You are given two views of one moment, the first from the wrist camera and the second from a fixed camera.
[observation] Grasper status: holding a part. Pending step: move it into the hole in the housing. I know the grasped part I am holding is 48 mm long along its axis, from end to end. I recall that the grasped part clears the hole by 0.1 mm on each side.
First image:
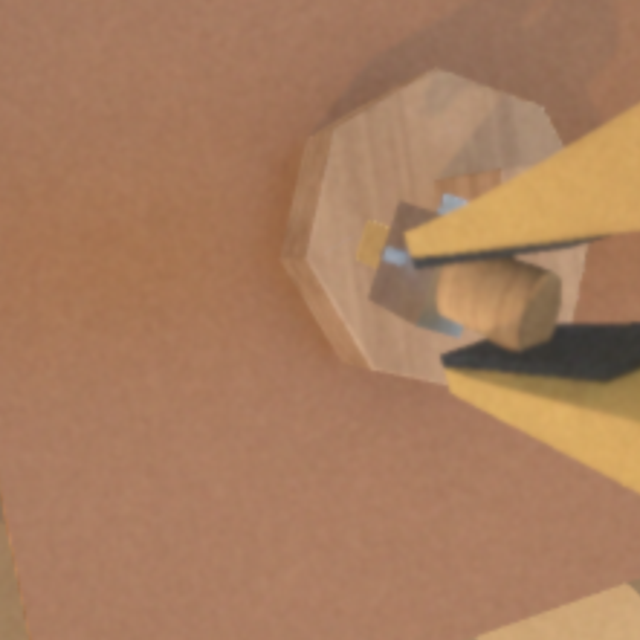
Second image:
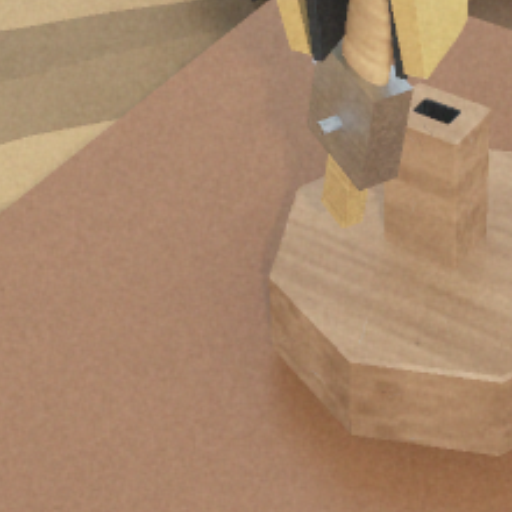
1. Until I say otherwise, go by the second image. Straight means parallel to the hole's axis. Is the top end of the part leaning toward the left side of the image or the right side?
Right side
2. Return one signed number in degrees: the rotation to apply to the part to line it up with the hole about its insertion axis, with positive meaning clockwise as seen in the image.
-24.4
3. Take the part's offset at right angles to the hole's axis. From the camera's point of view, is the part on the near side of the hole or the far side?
The near side.
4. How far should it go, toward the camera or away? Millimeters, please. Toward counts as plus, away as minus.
-25 mm
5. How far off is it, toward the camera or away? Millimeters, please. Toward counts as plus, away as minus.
+25 mm
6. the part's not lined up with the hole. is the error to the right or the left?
to the left
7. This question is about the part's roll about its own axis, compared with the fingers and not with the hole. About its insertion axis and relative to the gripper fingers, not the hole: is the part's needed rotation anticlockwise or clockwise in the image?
anticlockwise
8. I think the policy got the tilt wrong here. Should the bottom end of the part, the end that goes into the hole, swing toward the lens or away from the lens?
toward
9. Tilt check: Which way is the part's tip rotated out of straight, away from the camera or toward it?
The tip is rotated 6.9° away from the camera.
